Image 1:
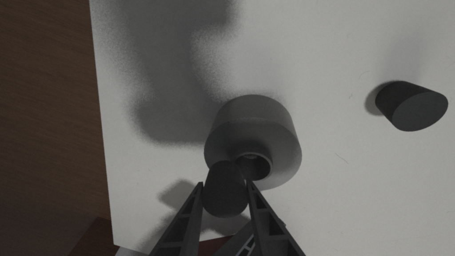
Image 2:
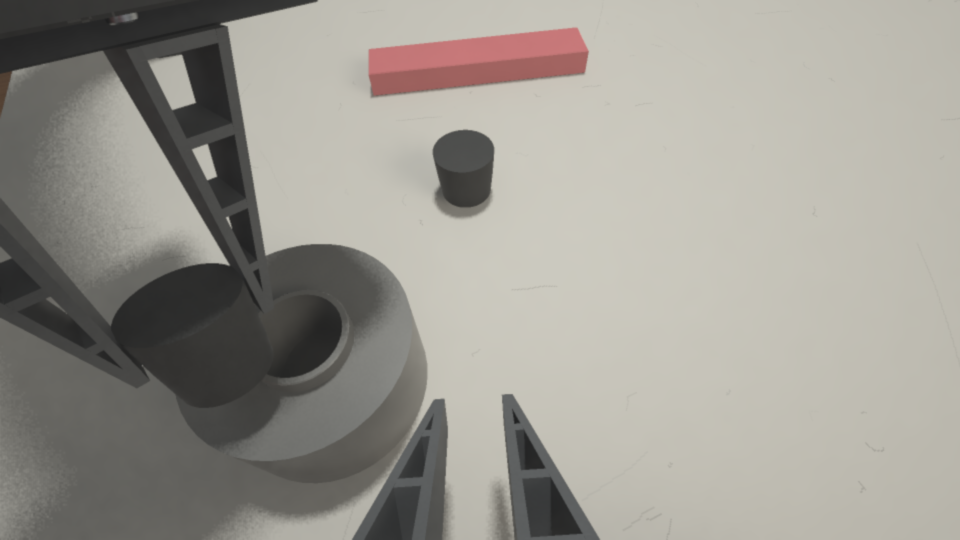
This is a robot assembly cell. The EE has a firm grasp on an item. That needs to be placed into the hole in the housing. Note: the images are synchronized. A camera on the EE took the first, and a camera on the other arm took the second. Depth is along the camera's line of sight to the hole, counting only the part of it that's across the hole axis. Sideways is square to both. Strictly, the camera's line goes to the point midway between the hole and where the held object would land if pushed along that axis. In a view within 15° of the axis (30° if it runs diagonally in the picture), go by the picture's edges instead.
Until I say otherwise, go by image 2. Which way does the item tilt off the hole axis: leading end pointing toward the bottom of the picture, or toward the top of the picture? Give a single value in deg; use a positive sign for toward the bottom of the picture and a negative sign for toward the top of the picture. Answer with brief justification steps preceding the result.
Leading end at [227, 368]
20 mm back along its center line: [195, 323]
If it were straight, that would be at [189, 340]
The difference has a component of 15.9 px toward the top of the picture
At about 4.2 px/mm, that's 15.9 / 4.2 = 3.8 mm
Its rear end leans asin(3.8 / 20) = 11° that way, so its leading end points toward the bottom of the picture
Final answer: 11

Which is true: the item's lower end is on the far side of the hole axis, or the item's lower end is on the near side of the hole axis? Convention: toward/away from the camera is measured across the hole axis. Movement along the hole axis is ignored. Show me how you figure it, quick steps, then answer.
Image 2: leading end at [227, 368], hole at [296, 334]
Image 1: leading end at [224, 175], hole at [251, 168]
Let g be the gap along the axis, d the offset away from image 2's camera, and s the offset downward in image 2
s ≈ 21.1 mm
In image 2 it looks 4.4 mm out along the axis: 0.57 g + 0.82 d - 0.09 s = 4.4
In image 1 it looks 6.9 mm out along the axis: 0.71 g - 0.7 d + 0.09 s = 6.9
Solving: g = 8.7 mm, d = 1.7 mm
Final answer: Far side

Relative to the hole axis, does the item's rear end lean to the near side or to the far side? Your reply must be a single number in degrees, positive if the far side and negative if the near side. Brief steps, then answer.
If it were straight, the item would be seen about 37° from end-on
It's seen about 49° from end-on
Its rear end leans 49 - 37 = 12° to the far side, so its leading end points to the near side
Final answer: 12

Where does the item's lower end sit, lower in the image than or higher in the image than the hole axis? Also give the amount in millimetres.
Lower, 21.1 mm
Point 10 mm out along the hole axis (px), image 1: [251, 177]
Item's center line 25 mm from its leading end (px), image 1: [225, 195]
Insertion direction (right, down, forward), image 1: [0.14, -0.54, 0.83]
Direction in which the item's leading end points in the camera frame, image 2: [0.08, 0.76, 0.64]
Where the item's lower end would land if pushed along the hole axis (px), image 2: [240, 378]
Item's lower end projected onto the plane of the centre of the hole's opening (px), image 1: [226, 167]
